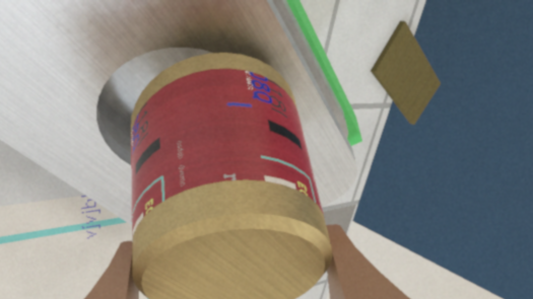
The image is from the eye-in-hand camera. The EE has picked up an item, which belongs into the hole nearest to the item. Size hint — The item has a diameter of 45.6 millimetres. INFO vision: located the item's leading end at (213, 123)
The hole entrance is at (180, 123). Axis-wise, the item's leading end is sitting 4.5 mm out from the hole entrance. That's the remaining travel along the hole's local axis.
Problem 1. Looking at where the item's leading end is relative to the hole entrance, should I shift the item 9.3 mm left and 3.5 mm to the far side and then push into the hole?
Yes. It's already straight, so go ahead.
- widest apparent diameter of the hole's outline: 166 px
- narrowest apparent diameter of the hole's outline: 130 px
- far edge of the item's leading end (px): (213, 174)
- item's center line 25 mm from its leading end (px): (221, 194)
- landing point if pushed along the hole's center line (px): (212, 112)
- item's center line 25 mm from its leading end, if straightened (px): (218, 195)
